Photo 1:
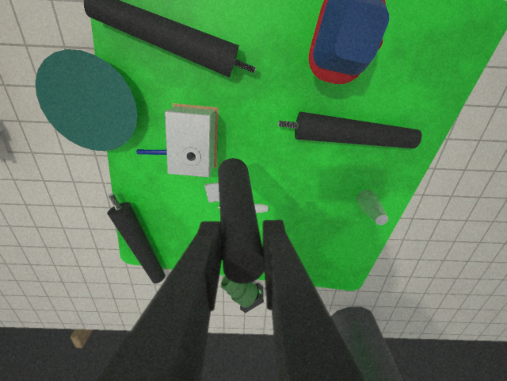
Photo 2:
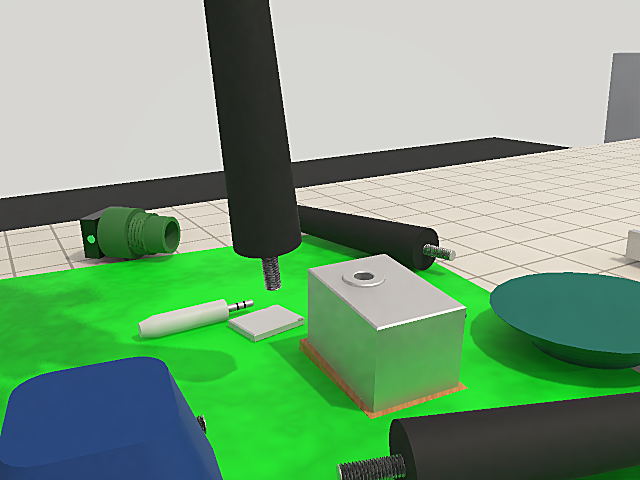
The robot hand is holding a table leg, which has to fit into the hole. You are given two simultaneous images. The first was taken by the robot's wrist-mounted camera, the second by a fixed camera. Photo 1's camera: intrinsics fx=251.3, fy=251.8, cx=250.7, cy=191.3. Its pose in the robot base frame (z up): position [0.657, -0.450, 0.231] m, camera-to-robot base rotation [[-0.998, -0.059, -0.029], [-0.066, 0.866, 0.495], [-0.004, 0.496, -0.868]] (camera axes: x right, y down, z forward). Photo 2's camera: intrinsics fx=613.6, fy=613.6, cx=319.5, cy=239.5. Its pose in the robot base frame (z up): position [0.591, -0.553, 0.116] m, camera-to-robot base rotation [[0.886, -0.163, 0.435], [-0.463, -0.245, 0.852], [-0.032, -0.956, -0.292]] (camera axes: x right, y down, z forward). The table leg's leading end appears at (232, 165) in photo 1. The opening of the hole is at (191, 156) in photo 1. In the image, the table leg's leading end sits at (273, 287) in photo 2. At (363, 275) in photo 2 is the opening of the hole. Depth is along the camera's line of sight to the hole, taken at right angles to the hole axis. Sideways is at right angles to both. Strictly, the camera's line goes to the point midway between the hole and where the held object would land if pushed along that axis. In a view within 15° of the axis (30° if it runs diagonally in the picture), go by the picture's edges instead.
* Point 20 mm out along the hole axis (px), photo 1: (185, 164)
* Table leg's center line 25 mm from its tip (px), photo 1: (233, 176)
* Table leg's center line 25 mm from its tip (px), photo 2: (264, 222)
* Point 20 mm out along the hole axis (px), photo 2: (365, 225)
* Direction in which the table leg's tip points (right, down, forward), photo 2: [0.08, 0.91, 0.41]
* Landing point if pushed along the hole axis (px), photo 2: (273, 288)
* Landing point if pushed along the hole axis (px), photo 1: (232, 165)
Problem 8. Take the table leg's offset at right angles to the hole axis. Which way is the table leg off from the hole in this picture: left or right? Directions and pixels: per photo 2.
left
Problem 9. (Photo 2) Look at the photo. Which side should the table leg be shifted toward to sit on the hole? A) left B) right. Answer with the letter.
B
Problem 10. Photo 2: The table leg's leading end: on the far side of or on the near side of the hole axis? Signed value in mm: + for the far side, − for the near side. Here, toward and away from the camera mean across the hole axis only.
-11.3
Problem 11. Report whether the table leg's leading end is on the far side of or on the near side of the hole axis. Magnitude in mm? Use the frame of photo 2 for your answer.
11.3 mm to the near side
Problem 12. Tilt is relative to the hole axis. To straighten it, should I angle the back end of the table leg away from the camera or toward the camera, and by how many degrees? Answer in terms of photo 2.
Away from the camera, 3 degrees
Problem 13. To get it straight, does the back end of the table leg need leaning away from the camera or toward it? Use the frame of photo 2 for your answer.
Away from the camera
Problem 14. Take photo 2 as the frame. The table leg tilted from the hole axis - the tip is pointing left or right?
Right
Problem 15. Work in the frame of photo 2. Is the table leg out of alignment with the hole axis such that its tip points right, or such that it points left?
Right
